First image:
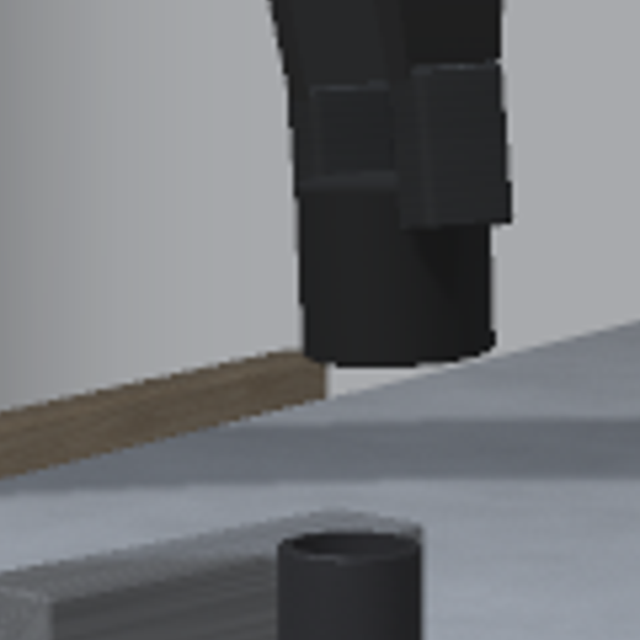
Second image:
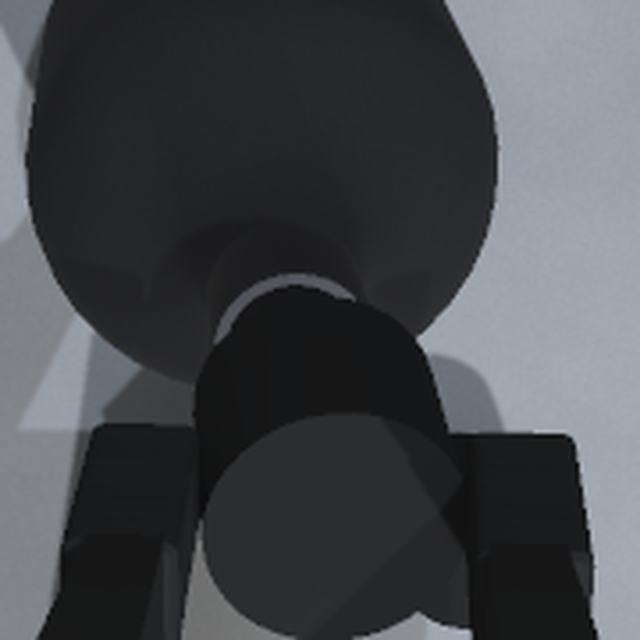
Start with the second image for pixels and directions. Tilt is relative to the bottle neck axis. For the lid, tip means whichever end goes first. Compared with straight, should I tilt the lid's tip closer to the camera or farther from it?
Farther from the camera.
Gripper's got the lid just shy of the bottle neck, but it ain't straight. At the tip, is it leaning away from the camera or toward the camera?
Toward
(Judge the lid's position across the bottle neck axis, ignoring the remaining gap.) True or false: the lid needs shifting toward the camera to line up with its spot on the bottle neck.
False
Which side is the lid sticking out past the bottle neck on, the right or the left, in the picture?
right
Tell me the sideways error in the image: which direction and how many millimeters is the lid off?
Right, 1.0 mm
